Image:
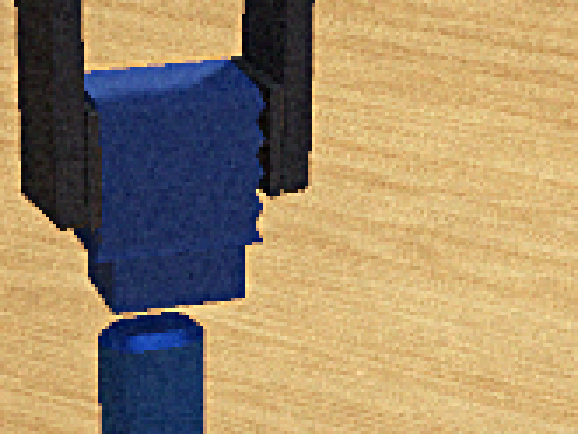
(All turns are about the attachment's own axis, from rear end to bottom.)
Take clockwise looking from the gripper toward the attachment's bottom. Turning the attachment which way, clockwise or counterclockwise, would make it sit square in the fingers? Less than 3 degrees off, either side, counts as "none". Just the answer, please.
counterclockwise
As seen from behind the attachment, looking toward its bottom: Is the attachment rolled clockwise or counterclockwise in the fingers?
clockwise
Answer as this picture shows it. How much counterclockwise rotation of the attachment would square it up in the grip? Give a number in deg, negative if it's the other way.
7
